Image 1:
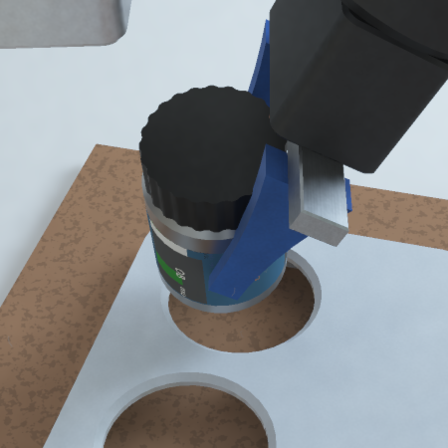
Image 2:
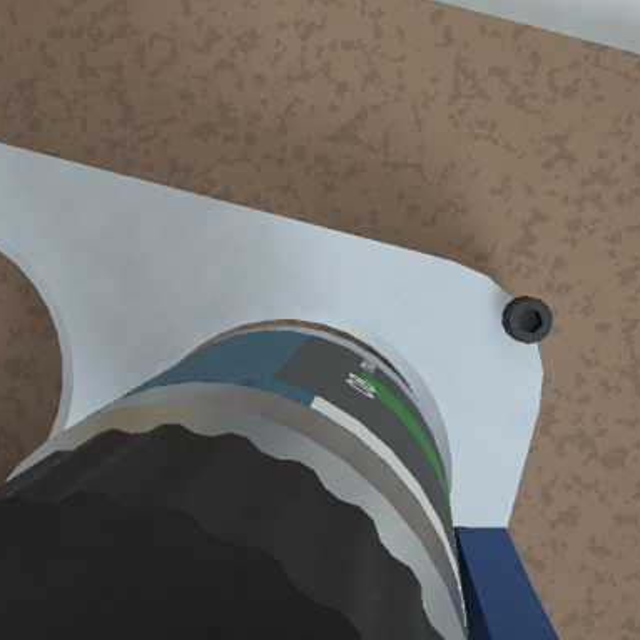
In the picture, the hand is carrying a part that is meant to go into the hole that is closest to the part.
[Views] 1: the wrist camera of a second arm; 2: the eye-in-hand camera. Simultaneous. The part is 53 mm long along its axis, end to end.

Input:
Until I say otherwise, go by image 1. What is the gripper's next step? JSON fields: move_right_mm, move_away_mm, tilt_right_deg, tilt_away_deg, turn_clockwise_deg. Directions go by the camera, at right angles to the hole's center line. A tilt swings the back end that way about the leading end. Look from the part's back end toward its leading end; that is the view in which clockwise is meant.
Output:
{"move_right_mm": 5.2, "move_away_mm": 0.0, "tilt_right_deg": 1, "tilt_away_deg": 14, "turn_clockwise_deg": 0}
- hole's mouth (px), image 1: (241, 292)
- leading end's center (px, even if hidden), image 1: (222, 259)
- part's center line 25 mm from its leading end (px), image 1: (218, 210)
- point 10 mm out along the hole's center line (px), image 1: (240, 269)
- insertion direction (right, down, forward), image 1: [0.02, 0.64, 0.77]
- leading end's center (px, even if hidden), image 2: (289, 473)
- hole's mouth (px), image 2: (284, 473)
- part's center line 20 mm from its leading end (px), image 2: (253, 546)
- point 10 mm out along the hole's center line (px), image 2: (289, 501)
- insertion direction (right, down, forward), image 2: [0.00, -0.02, 1.00]
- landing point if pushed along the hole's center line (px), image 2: (283, 438)
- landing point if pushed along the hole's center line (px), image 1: (223, 293)
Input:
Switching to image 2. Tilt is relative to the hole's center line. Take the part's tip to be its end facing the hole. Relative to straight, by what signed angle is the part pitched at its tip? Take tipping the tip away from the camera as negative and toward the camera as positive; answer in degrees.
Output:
-2°
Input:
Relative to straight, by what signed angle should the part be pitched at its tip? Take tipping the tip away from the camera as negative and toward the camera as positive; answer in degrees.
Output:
+2°
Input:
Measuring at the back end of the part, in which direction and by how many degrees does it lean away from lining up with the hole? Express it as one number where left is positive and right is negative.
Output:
+13°
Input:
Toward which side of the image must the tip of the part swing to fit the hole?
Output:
Left
